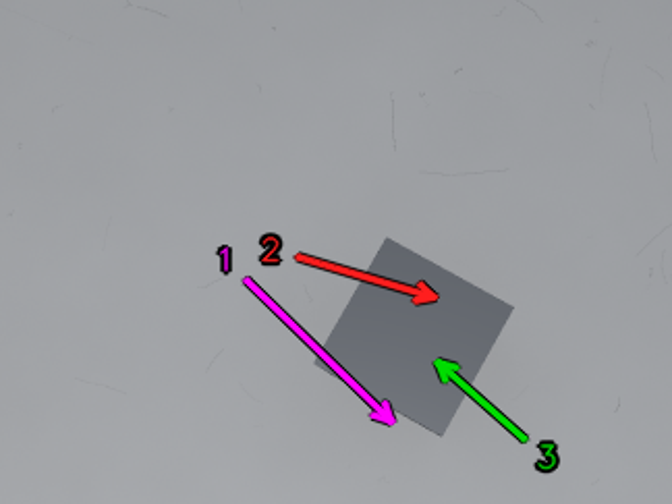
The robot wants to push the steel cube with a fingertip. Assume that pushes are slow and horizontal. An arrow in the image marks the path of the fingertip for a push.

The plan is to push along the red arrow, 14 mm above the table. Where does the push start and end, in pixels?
From [298, 257] to [434, 297]

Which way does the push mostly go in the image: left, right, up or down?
right

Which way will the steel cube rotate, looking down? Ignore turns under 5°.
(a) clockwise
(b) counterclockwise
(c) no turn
a
